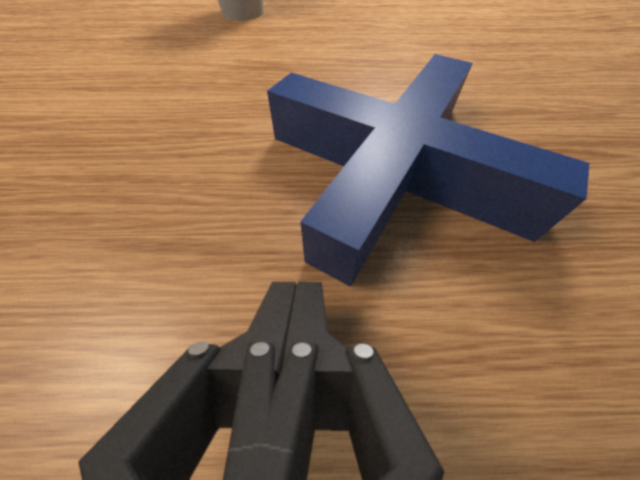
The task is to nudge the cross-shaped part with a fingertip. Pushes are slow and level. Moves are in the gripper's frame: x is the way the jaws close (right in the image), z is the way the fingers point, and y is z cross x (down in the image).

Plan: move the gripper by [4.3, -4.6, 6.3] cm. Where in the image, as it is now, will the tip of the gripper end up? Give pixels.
[383, 169]

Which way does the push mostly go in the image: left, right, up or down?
up

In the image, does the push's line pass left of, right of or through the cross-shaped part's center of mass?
Through it

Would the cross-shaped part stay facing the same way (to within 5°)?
Yes.
